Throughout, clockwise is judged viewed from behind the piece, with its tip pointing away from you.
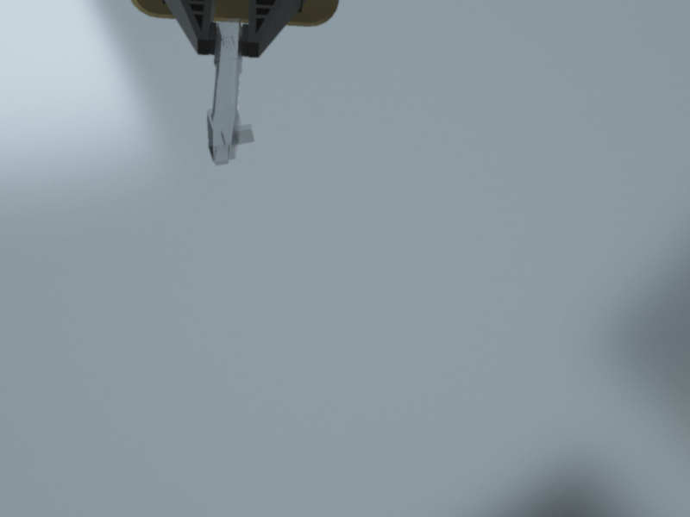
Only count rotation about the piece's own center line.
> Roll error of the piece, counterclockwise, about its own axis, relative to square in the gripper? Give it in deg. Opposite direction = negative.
-14
